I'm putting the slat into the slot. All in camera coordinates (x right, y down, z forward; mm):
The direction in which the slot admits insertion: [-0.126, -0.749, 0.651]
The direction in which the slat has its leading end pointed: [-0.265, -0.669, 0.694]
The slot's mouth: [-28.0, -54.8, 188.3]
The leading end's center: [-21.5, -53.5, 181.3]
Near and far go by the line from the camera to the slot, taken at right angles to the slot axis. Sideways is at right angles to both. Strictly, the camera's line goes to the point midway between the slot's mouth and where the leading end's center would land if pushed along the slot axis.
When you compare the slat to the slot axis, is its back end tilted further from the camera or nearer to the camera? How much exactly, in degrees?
5 degrees nearer

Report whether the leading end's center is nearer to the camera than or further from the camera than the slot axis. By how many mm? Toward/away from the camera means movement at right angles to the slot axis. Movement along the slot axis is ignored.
5 mm nearer

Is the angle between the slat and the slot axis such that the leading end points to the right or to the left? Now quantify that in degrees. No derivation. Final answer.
8 degrees left

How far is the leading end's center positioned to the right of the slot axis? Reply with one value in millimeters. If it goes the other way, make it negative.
6
